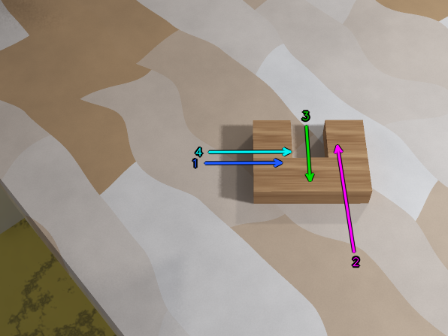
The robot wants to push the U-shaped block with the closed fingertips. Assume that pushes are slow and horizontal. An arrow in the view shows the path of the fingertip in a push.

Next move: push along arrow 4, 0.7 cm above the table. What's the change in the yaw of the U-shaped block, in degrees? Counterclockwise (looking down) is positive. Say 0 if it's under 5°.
-24
